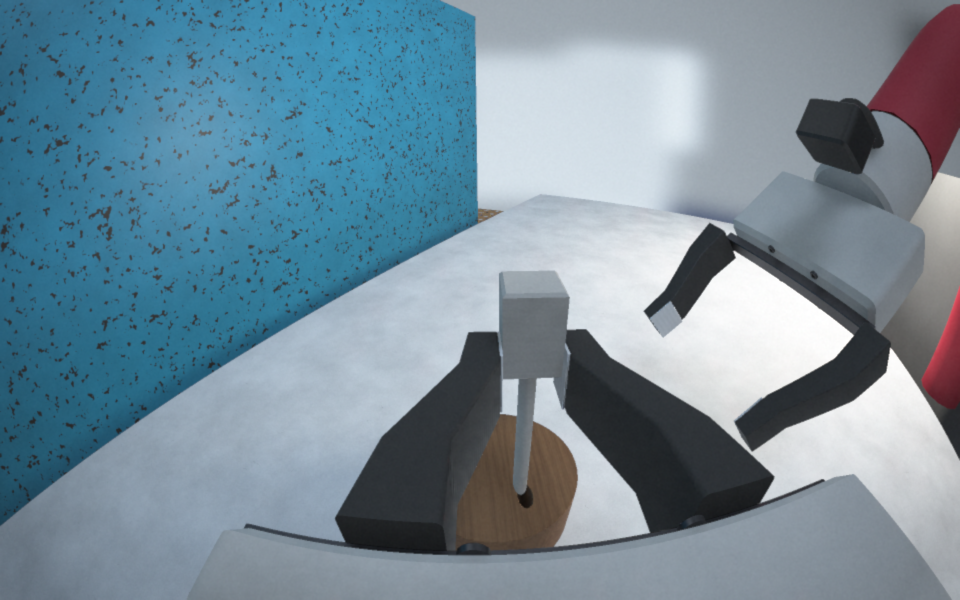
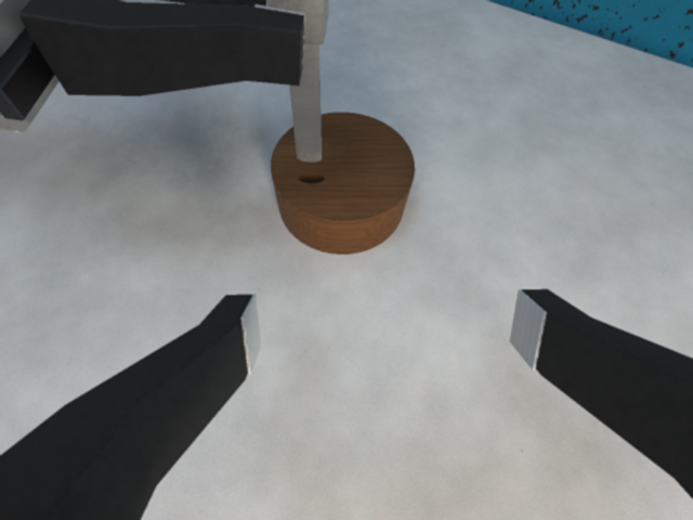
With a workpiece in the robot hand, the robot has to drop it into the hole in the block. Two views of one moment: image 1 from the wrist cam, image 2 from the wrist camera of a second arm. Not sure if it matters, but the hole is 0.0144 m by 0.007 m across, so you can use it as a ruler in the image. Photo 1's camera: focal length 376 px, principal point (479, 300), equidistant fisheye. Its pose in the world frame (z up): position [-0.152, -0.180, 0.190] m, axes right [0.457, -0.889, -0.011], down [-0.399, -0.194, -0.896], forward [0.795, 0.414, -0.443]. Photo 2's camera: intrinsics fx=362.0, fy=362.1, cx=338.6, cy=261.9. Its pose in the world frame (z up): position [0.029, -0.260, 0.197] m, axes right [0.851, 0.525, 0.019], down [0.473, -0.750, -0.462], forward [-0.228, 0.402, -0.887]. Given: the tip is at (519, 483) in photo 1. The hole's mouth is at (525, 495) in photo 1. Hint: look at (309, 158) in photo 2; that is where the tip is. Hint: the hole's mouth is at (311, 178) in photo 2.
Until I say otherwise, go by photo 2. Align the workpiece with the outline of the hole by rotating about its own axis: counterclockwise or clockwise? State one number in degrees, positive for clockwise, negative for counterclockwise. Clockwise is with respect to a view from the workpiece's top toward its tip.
-4

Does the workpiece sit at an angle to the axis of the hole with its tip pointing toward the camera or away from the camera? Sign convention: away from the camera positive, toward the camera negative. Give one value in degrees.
0

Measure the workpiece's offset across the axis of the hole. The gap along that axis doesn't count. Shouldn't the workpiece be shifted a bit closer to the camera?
Yes

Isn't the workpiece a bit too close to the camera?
No
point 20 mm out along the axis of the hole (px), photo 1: (528, 470)
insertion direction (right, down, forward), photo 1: [0.01, 0.90, 0.44]
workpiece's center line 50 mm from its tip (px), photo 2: (303, 71)
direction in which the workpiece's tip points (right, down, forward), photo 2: [-0.03, 0.47, 0.88]
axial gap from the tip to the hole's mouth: 11.6 mm
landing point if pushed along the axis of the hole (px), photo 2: (310, 173)
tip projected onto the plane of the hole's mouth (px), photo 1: (518, 497)

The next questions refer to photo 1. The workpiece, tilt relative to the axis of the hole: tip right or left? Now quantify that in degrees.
right, 1°
